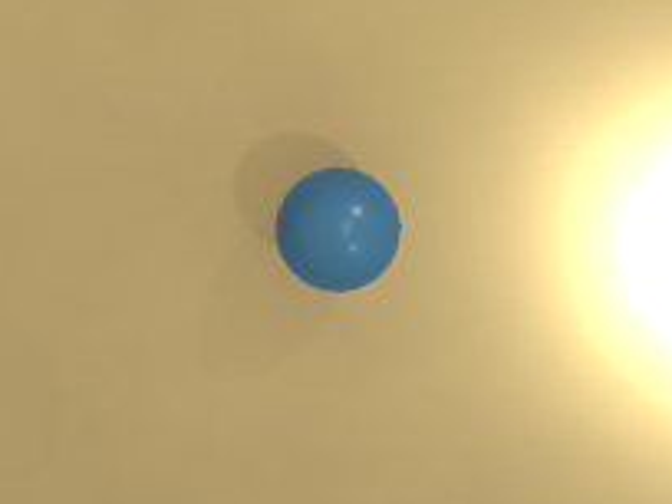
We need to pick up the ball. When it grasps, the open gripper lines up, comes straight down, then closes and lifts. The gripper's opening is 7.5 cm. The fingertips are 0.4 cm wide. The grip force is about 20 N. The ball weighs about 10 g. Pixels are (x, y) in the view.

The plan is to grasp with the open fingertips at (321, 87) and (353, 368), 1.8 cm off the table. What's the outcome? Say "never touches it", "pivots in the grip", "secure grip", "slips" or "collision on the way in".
secure grip
